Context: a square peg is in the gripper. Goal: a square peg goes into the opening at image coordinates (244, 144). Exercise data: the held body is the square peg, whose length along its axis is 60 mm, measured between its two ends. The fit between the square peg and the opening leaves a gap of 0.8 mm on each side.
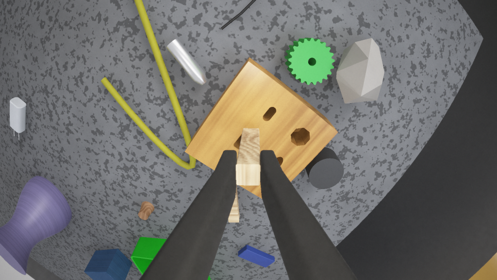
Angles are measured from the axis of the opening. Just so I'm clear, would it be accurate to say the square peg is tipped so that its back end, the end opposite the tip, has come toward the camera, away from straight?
Yes
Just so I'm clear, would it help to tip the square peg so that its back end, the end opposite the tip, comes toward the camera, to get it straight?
No
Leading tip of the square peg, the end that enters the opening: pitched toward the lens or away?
Away
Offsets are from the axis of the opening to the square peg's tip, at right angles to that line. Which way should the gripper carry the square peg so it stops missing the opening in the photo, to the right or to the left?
It should carry it to the left.
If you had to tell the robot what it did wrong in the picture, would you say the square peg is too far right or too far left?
I'd say it's too far right.
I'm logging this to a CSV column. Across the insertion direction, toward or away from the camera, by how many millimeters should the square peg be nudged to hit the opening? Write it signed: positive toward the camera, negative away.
-10
